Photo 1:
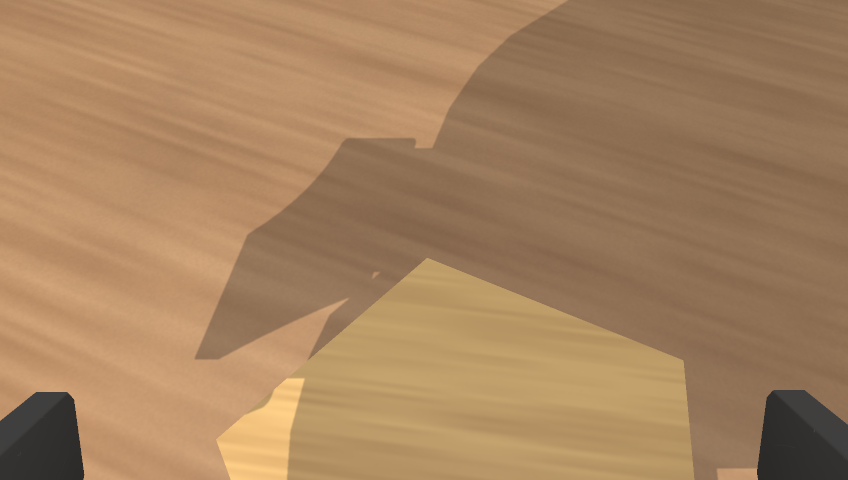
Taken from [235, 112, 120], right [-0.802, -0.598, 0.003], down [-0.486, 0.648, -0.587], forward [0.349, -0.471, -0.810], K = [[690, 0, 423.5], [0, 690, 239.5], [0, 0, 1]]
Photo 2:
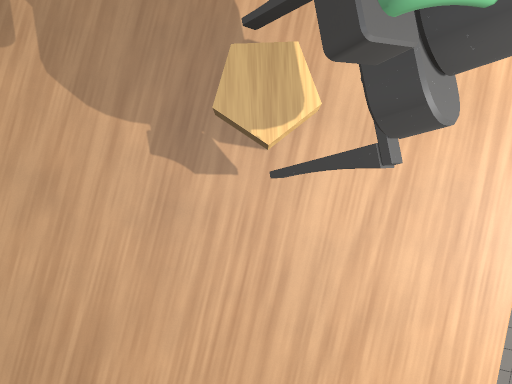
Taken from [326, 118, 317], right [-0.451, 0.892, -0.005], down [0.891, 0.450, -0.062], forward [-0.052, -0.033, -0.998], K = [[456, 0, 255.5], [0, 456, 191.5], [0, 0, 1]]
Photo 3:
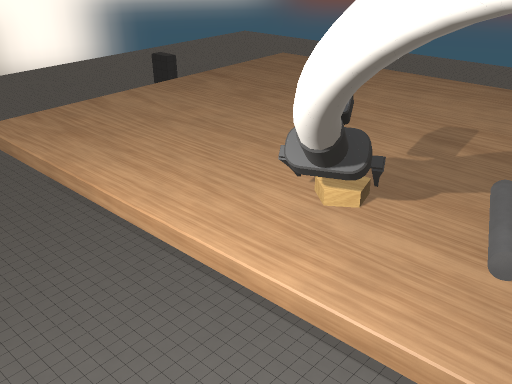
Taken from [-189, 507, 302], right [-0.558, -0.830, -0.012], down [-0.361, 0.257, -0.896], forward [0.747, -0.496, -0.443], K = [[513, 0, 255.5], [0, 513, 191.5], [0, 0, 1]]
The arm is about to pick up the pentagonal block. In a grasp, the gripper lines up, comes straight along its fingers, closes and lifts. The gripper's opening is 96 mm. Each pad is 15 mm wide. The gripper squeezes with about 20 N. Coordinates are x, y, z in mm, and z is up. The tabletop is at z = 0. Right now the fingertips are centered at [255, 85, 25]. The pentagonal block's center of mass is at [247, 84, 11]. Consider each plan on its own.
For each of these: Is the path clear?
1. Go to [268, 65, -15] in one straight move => No.
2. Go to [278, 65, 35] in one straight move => Yes.
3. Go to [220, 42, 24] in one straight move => No.
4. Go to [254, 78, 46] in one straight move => Yes.
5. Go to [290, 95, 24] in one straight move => No.
